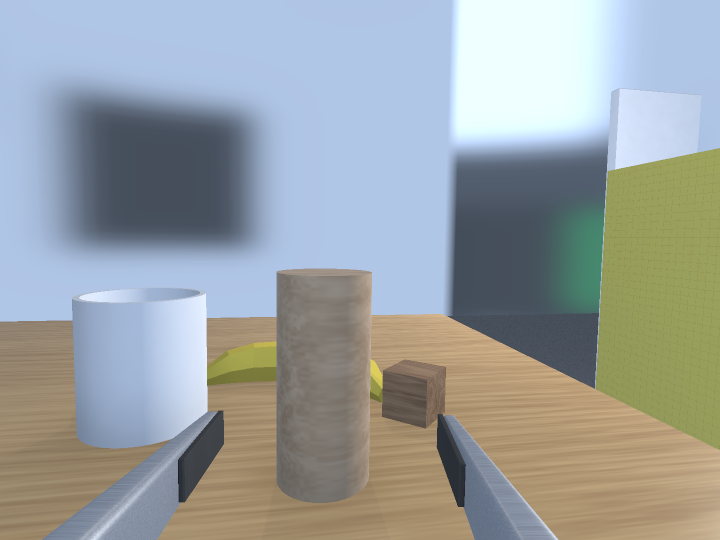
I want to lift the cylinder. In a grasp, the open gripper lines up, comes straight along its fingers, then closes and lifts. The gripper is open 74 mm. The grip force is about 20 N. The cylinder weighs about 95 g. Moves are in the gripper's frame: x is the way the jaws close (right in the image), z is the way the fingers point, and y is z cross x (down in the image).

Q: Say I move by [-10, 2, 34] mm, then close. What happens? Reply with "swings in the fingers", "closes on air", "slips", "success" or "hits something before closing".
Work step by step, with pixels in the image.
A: Open fingertips: [226, 397] and [400, 400]
Their height above the table: 48 mm
Way in: clear.
Between the pads: nothing. They close 2 mm short of it.
Answer: closes on air

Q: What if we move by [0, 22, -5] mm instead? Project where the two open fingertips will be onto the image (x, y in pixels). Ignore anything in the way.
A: [220, 496] and [437, 499]

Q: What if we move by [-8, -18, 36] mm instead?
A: [232, 348] and [404, 351]

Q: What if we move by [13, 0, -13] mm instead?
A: [250, 446] and [484, 450]

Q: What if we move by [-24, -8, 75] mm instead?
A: [223, 348] and [365, 351]
